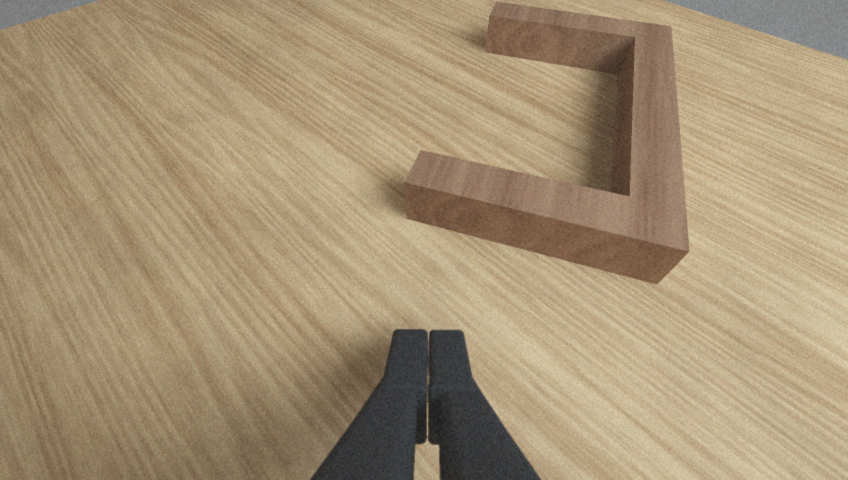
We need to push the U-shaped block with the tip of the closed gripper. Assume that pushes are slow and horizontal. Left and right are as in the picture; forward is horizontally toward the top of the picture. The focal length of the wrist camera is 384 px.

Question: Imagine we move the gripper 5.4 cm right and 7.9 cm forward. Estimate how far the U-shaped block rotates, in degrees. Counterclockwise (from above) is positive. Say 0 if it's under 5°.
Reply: 0
